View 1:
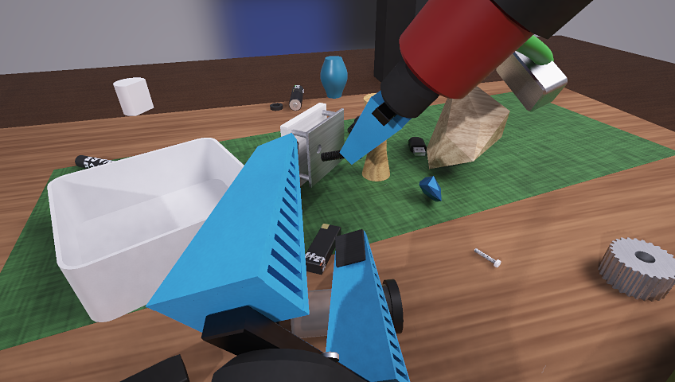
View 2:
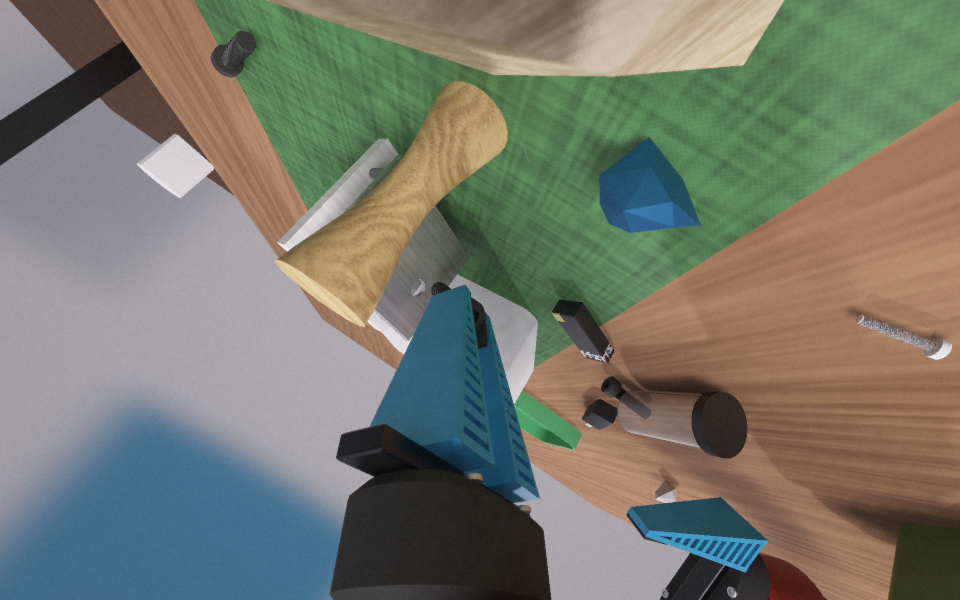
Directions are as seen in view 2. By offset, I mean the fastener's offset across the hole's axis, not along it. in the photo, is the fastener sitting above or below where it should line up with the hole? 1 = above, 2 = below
1
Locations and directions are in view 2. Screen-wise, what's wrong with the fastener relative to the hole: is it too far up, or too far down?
It's too far up on the screen.
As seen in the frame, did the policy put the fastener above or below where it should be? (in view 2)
Above
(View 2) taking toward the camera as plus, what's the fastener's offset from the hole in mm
-6.3 mm
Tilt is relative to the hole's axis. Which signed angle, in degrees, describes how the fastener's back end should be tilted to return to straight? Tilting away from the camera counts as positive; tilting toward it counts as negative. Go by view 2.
+18°
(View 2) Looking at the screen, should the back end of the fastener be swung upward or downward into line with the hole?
upward
